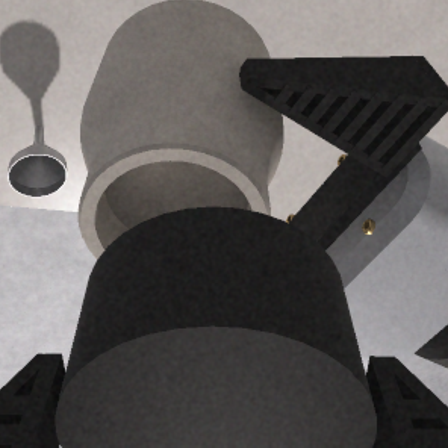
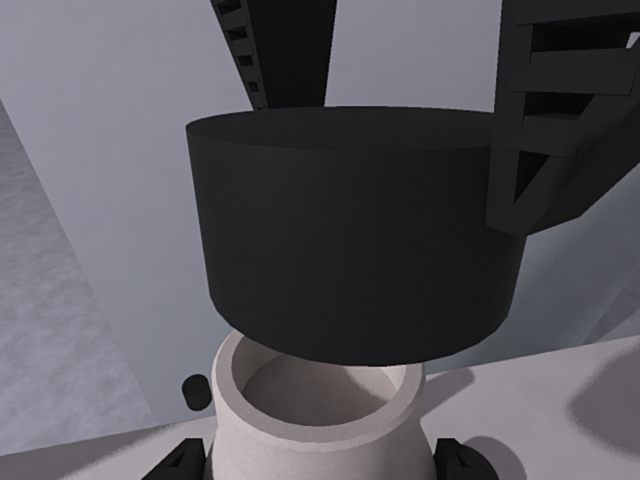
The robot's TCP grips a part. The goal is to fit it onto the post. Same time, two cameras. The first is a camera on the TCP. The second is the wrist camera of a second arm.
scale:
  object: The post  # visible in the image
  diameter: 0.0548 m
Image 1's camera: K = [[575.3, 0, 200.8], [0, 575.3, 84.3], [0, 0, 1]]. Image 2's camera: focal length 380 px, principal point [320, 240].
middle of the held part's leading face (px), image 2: [355, 267]
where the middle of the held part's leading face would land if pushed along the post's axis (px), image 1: [214, 219]
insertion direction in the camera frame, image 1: [0.02, -0.47, 0.88]
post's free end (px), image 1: [174, 226]
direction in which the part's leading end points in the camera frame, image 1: [0.02, -0.47, 0.88]

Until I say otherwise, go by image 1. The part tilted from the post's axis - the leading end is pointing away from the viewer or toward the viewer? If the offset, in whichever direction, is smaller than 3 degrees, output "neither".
neither
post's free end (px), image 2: [318, 353]
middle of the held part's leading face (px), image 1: [214, 306]

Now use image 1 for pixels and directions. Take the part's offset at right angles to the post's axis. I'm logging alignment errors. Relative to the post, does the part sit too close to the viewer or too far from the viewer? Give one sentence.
It sits too close to the viewer.

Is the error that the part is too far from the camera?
No
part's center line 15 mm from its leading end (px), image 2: [357, 199]
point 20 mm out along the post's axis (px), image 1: [169, 281]
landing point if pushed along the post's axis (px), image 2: [351, 376]
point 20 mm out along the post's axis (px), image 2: [317, 287]
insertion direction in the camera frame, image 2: [0.01, 0.92, 0.40]
